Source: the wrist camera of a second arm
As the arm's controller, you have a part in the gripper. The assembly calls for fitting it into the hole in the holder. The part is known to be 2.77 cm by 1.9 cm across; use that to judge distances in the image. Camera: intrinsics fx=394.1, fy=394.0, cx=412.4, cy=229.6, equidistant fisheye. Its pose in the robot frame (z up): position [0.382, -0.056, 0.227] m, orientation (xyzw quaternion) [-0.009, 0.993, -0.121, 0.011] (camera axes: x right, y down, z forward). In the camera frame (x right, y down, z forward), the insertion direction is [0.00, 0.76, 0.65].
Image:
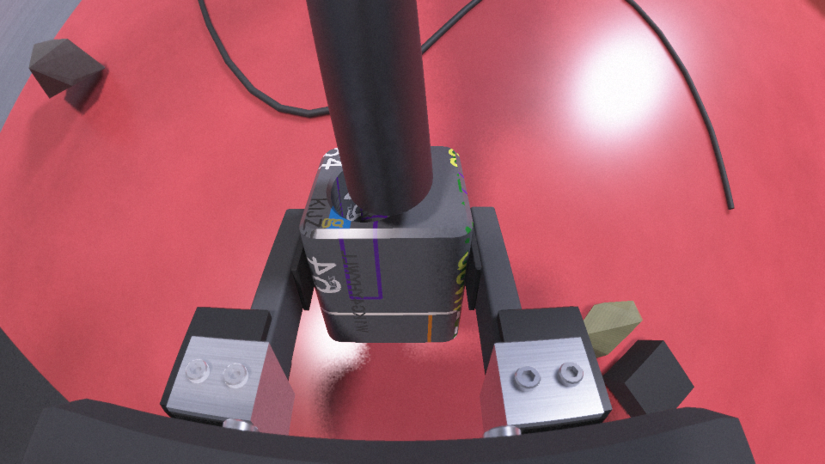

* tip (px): (389, 178)
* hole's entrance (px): (369, 183)
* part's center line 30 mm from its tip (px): (368, 45)
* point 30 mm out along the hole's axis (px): (361, 69)
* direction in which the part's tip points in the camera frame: [0.10, 0.75, 0.65]
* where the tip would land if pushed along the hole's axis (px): (391, 207)
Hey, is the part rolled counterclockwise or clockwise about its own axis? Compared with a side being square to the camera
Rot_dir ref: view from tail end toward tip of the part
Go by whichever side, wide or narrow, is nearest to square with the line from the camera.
clockwise
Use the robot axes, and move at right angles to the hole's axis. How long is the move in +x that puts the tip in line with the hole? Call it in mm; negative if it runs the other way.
6.2
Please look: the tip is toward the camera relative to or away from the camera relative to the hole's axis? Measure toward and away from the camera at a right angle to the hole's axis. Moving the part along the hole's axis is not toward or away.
toward
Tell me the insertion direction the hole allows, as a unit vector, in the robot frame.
[0.00, 0.58, -0.82]
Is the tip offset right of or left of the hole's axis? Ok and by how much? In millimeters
right, 4.8 mm
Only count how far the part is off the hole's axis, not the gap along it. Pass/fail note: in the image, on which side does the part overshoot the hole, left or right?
Right
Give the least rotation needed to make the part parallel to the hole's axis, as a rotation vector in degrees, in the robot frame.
[0, -5, -3]
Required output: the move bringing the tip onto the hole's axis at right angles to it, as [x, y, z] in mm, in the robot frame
[6.2, -8.0, -5.7]
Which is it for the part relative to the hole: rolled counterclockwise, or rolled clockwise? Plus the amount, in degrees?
counterclockwise, 5°
